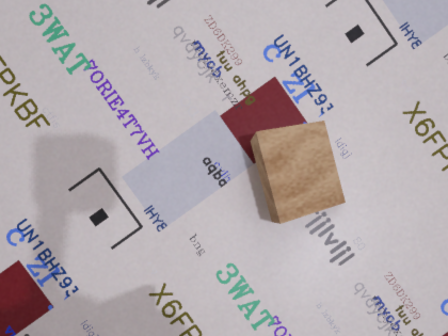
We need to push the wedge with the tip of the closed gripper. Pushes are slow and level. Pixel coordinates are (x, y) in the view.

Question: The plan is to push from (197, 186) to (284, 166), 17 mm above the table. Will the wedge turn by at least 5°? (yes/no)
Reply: yes
